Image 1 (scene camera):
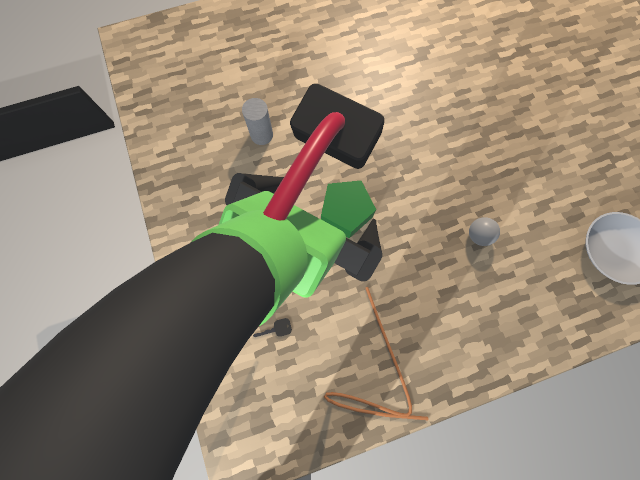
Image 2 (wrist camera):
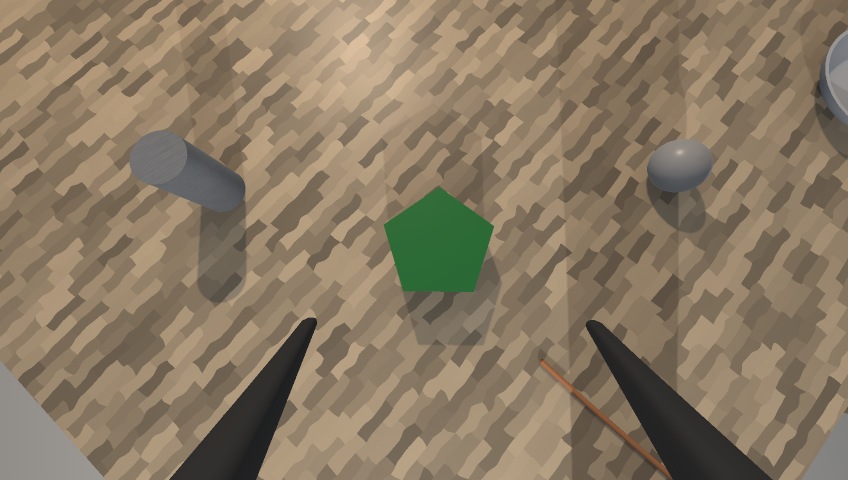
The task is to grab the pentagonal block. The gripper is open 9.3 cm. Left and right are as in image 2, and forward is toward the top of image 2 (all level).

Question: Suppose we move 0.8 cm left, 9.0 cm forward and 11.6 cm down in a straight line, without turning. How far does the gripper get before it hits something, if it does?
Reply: All the way
